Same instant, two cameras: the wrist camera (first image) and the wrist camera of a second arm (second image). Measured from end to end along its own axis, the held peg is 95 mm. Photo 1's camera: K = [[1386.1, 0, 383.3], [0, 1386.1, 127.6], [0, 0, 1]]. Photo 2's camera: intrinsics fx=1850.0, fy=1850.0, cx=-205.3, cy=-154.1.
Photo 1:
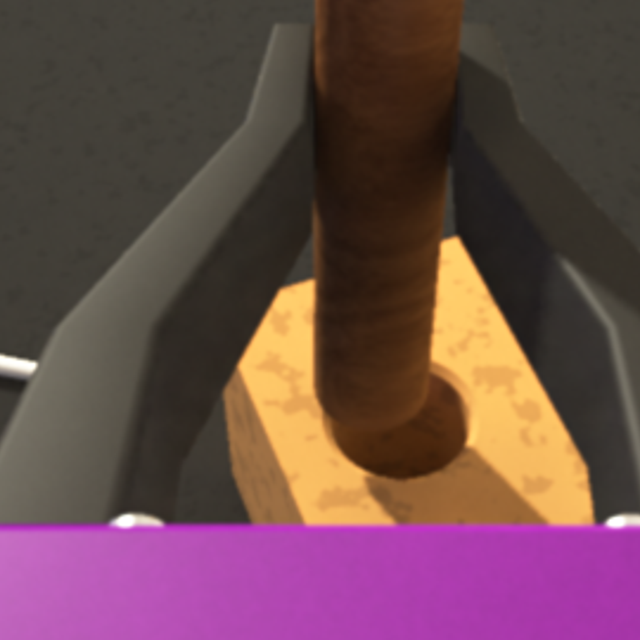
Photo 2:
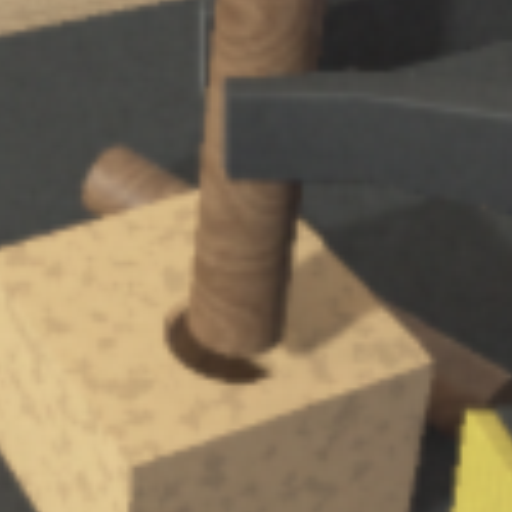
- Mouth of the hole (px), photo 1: x=400, y=415
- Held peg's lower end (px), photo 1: x=370, y=383
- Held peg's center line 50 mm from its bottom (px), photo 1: x=384, y=113
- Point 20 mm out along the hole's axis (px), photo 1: x=401, y=322
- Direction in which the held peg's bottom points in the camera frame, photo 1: [-0.04, 0.76, 0.65]
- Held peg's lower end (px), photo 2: x=235, y=323
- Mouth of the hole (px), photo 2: x=228, y=335
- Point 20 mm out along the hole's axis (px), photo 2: x=237, y=248
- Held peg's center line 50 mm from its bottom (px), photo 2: x=261, y=81
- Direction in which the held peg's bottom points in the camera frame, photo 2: [0.03, 0.89, 0.46]
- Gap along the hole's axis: 7.0 mm
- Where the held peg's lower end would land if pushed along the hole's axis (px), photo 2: x=232, y=353
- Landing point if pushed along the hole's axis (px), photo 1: x=370, y=415
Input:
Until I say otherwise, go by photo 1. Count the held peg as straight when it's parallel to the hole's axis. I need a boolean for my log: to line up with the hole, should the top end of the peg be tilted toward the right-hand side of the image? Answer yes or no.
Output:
no
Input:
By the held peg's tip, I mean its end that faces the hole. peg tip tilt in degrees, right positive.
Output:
-2.2
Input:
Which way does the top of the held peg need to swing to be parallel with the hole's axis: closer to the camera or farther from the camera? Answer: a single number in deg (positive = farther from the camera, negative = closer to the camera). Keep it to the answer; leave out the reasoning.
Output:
0.7
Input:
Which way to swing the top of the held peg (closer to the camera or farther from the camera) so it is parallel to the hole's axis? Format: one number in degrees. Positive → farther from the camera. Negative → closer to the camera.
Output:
0.7
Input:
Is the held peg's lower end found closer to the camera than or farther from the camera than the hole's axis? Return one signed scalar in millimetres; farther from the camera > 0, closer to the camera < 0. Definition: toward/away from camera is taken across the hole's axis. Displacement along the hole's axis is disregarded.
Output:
0.1
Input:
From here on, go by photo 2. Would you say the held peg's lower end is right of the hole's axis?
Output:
Yes
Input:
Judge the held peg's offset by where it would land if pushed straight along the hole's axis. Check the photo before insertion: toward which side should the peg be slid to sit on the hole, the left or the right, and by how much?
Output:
The left, 1.0 mm
